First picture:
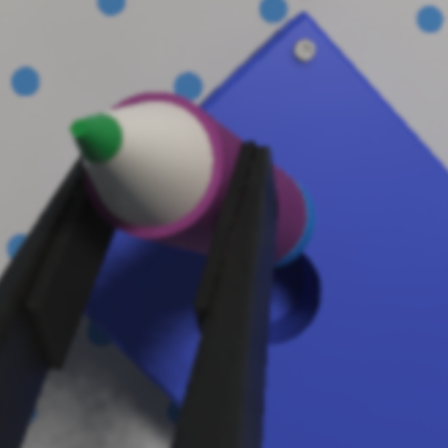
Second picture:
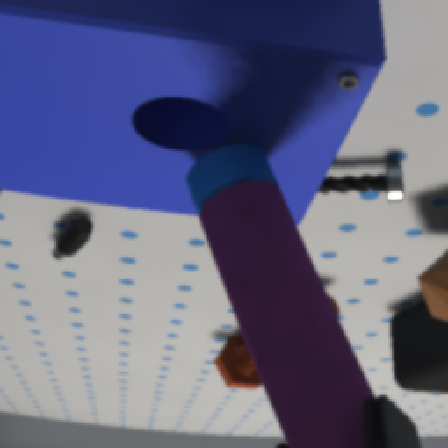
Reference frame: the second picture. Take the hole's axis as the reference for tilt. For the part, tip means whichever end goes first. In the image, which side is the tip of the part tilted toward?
Left
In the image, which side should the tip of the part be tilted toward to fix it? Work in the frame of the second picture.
Right
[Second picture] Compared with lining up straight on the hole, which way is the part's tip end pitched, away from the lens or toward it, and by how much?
Away from the lens, 5°
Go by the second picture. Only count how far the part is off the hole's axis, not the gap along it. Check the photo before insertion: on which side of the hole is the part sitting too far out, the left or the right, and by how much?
The right, 9.9 mm
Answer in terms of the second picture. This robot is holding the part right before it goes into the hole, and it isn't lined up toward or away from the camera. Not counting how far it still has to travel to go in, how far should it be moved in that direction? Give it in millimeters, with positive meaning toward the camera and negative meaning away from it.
+10.0 mm
